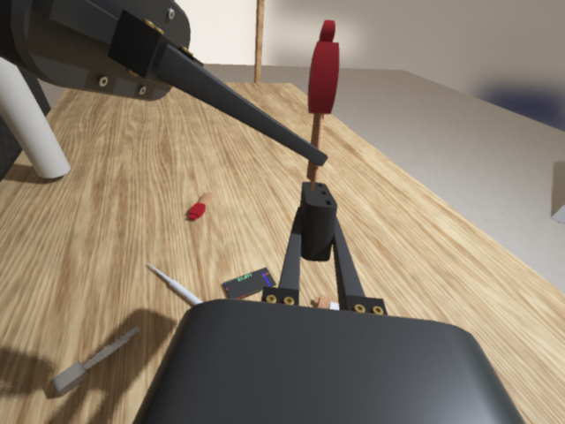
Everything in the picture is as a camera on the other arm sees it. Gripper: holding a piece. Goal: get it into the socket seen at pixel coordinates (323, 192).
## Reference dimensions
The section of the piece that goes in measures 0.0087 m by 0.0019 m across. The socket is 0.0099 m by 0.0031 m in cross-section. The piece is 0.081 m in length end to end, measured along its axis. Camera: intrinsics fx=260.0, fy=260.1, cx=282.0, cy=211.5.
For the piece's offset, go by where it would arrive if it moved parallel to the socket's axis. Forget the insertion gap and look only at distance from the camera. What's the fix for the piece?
Move it away from the camera.
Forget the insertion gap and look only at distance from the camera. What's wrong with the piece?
Too close to the camera.
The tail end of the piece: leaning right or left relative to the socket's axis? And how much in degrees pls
left, 0.6°
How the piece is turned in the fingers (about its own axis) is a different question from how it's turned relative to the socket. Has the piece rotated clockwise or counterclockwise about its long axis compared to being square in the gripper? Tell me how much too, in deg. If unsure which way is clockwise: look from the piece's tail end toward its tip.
Unclear from this view: somewhere between 4.0° clockwise and 28.0° counterclockwise. I'd look again from closer, or from another side.
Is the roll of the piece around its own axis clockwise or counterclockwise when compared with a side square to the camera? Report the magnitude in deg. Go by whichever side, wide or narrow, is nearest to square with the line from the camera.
Can't tell exactly from this view: somewhere between 13.0° clockwise and 18.0° counterclockwise. A closer look or another angle would help.
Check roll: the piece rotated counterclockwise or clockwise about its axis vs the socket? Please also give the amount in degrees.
Hard to tell from this view: somewhere between 11.0° clockwise and 21.0° counterclockwise. A closer look or another angle would help.
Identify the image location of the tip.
[311, 188]
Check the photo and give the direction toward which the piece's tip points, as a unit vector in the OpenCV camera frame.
[-0.06, 0.94, 0.33]
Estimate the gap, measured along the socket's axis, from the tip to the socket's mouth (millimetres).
12 mm
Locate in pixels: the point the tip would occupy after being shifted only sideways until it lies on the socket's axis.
[325, 176]
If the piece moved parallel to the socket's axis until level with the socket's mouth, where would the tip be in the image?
[309, 207]
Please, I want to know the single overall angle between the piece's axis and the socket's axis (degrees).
1.0°
